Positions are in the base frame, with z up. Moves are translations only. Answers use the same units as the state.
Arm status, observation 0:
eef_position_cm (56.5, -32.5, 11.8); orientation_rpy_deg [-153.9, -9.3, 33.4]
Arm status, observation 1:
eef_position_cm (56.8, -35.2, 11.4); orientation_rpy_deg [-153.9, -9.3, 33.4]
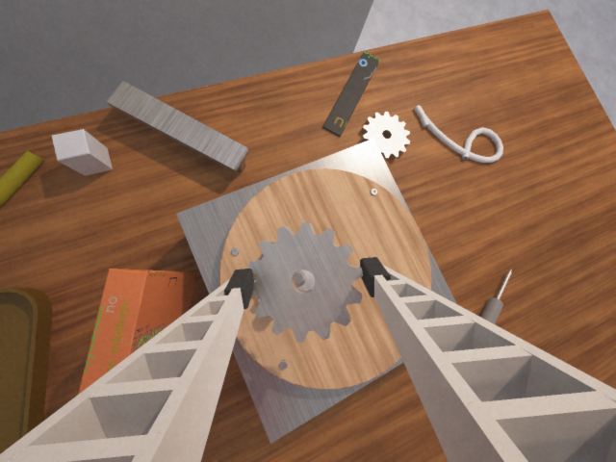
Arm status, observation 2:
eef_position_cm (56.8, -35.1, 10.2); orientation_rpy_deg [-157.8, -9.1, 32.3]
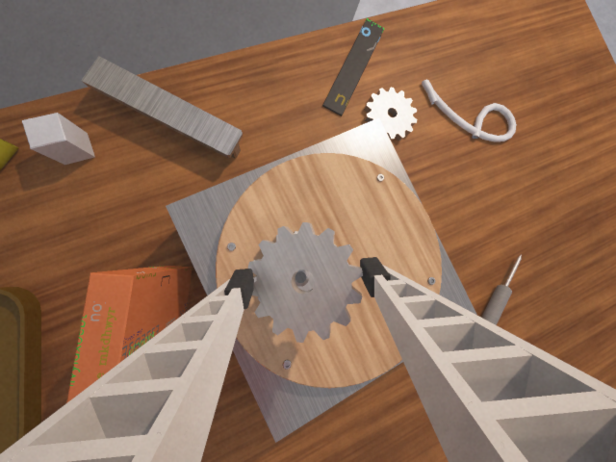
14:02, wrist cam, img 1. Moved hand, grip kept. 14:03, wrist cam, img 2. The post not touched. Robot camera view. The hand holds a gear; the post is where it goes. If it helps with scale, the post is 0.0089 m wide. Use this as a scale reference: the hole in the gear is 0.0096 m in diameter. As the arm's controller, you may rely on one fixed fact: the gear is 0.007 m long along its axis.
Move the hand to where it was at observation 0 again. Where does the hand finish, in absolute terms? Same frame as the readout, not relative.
(56.5, -32.5, 11.8)
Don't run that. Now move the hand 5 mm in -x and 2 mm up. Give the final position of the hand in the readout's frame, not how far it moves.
(56.3, -35.1, 10.4)
